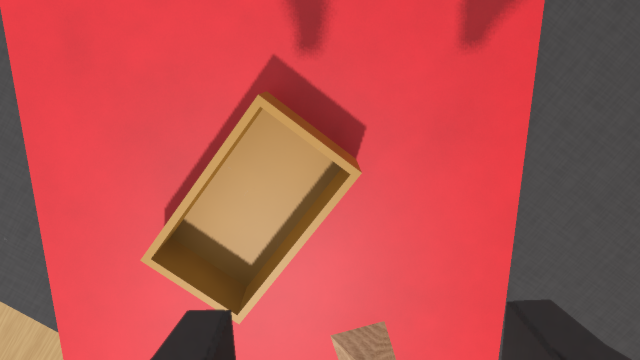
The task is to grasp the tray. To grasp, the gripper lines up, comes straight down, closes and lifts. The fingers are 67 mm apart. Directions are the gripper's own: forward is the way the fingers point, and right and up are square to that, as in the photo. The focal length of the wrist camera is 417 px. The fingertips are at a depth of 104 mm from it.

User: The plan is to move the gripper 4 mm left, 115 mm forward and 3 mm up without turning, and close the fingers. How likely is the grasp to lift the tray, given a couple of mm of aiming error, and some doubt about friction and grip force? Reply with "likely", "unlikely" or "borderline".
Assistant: likely

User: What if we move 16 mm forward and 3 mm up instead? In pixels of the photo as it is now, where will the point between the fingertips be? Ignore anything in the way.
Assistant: [362, 298]

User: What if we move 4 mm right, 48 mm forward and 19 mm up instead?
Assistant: [365, 207]
